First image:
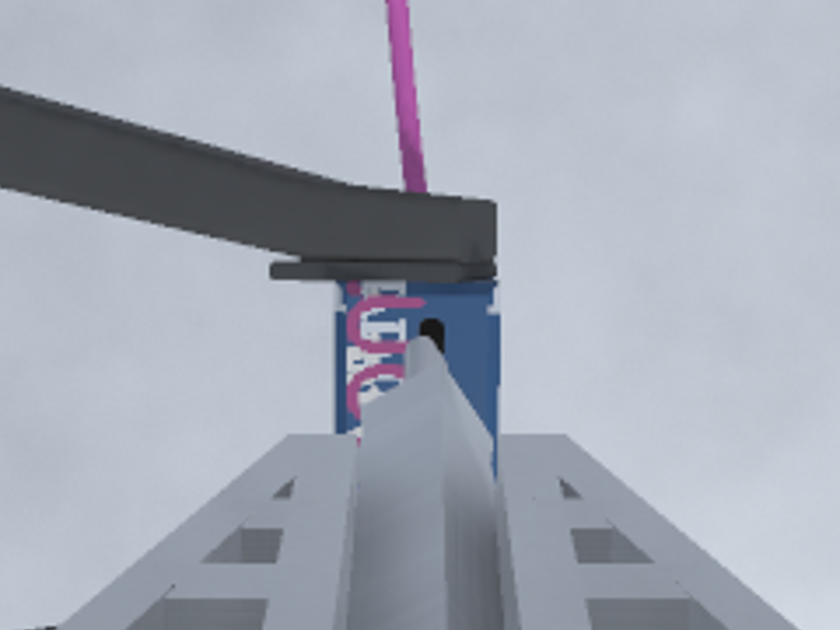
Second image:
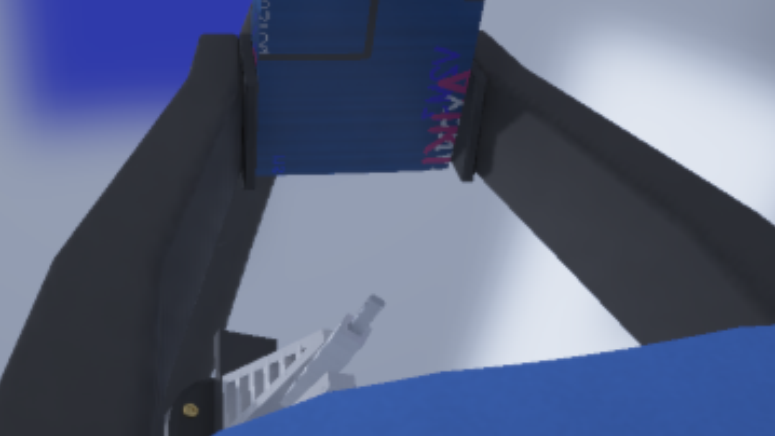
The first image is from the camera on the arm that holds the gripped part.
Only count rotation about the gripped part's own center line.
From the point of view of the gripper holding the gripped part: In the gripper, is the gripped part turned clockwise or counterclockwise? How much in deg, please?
counterclockwise, 31°

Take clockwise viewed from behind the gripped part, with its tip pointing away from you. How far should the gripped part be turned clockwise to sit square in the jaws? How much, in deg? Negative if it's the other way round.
31

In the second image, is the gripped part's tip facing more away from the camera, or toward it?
toward
